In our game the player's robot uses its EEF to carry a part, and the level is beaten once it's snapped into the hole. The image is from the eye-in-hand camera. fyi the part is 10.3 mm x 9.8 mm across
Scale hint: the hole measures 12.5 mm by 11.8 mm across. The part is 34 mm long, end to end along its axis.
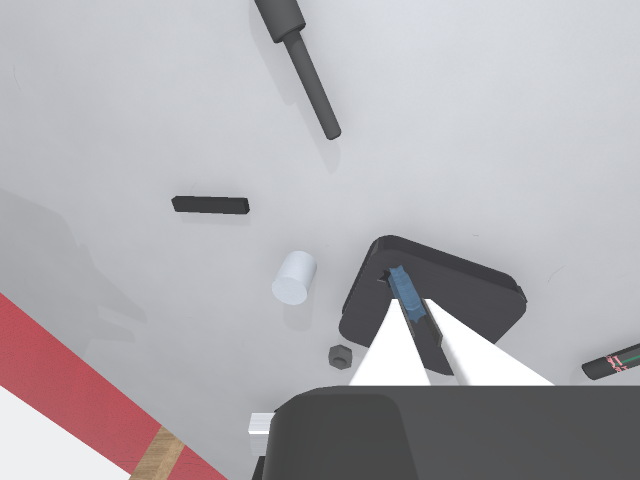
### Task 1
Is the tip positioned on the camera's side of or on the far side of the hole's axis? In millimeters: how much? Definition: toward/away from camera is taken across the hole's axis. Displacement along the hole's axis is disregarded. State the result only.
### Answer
Camera's side, 5 mm
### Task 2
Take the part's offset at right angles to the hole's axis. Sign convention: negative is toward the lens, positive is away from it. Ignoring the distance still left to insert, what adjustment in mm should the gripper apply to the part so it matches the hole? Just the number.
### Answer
5
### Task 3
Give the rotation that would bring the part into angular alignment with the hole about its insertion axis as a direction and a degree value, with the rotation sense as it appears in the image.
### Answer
clockwise 16 deg
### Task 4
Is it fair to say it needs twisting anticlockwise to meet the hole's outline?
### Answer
No
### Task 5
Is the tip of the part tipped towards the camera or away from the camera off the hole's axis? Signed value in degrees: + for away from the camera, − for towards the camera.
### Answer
7
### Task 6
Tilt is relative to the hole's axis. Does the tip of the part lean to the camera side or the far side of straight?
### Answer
It leans to the far side, by 7°.
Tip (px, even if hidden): (396, 272)
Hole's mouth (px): (390, 278)
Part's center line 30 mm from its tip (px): (412, 309)
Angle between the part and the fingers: 0 degrees
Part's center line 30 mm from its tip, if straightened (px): (396, 315)
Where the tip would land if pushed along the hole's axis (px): (396, 271)
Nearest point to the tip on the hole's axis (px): (390, 279)
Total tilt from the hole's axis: 14 degrees
